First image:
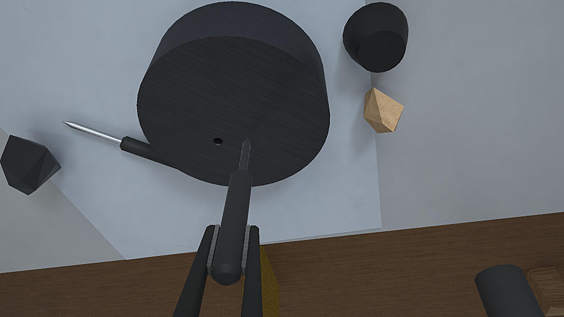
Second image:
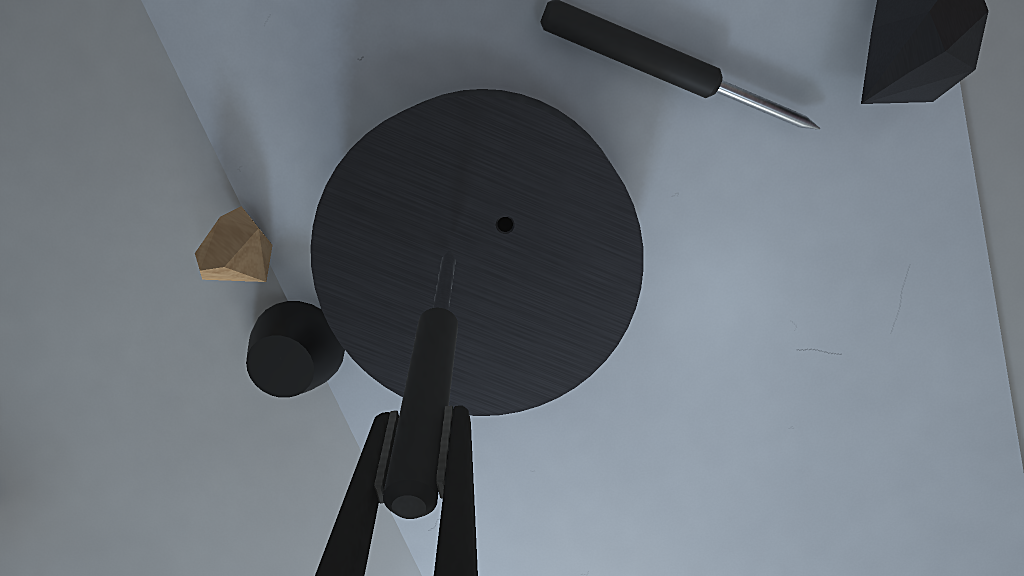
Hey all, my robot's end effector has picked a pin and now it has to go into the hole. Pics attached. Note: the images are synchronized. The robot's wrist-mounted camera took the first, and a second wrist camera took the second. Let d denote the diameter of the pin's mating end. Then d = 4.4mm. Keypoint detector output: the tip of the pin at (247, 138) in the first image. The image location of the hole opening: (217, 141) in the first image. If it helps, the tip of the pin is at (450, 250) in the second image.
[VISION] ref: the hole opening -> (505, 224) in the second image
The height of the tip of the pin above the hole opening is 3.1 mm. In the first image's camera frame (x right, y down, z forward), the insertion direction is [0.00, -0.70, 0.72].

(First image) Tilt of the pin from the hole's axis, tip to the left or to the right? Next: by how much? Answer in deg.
Right, 2 degrees
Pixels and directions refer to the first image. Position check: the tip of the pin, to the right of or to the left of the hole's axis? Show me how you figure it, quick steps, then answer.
Tip at (247, 138), hole at (217, 141)
Gap along the axis ≈ 3.1 mm
Pushed straight in, it lands at (248, 134)
Its miss has a component of 29.1 px to the right
Scale that way ≈ 1.73 px/mm
Offset = 29.1 / 1.73 = 16.8 mm
Answer: Right
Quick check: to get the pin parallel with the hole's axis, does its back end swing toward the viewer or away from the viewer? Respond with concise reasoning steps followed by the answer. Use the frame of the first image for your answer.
Tip at (247, 138)
50 mm back along its center line: (239, 189)
If it were straight, that would be at (241, 206)
The difference has a component of 15.0 px toward the viewer
At about 1.35 px/mm, that's 15.0 / 1.35 = 11.1 mm
Its back end leans asin(11.1 / 50) = 13° that way, so its tip points away from the viewer
Answer: Away
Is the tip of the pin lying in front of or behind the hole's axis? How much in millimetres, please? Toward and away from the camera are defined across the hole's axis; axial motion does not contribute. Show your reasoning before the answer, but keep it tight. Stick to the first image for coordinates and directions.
The first image: tip at (247, 138), hole at (217, 141)
The second image: tip at (450, 250), hole at (505, 224)
Let g be the gap along the axis, d the offset away from the first image's camera, and s the offset to the right in the first image
s ≈ 16.8 mm
In the first image it looks -5.0 mm out along the axis: 0.68 g + 0.73 d - 0.04 s = -5.0
In the second image it looks 11.2 mm out along the axis: 0.24 g - 0.97 d + 0.11 s = 11.2
Solving: g = 3.1 mm, d = -8.9 mm
Answer: In front, 8.9 mm
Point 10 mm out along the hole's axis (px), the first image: (215, 153)
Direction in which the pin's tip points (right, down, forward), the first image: [0.00, -0.52, 0.85]
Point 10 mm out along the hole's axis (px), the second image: (503, 232)
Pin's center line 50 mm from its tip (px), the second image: (435, 343)
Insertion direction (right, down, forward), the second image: [0.03, -0.32, 0.95]
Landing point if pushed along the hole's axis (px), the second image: (451, 248)
